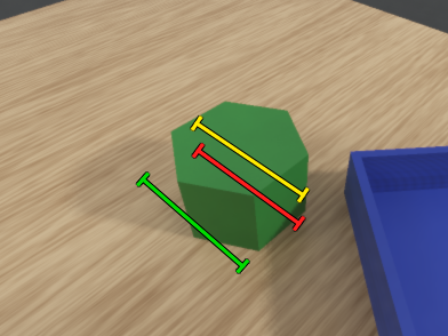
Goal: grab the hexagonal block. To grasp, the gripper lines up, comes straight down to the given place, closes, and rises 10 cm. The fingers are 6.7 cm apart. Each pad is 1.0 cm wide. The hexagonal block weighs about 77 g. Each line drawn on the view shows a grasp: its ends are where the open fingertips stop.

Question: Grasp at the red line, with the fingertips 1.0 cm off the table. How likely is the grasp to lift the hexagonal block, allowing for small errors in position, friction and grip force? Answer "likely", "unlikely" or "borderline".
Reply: likely
